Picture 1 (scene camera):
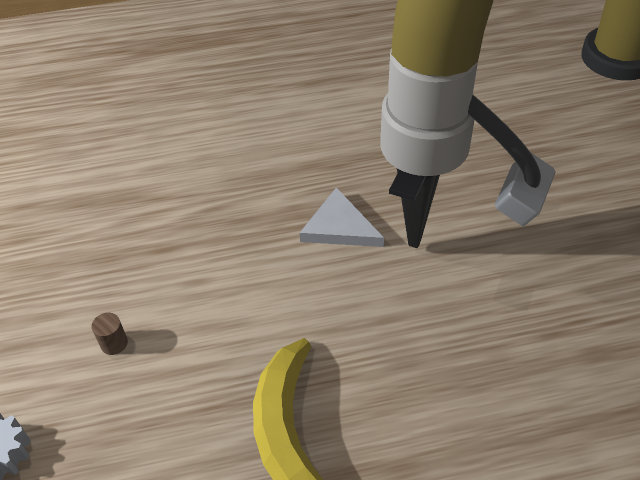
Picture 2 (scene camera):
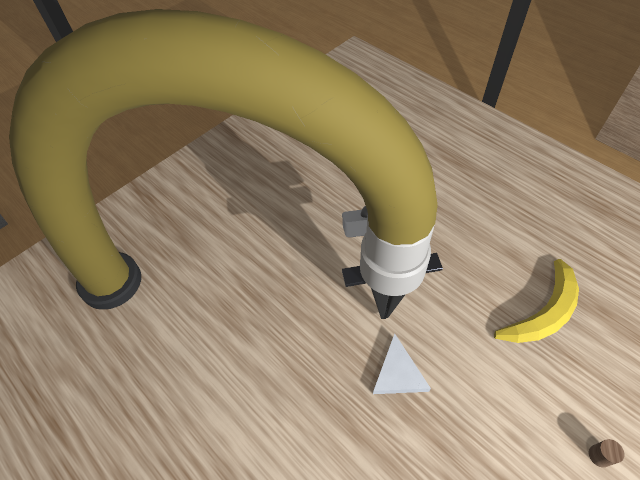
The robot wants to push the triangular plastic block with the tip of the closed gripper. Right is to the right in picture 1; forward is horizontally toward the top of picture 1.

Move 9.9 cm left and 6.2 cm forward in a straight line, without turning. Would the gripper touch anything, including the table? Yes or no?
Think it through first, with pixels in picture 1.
Path of the gripper's tip: (414, 244) to (314, 200)
Height above the table: 1.0 cm to 1.0 cm
After 3.6 cm, a finger hits the triangular plastic block at (376, 229).
Answer: Yes
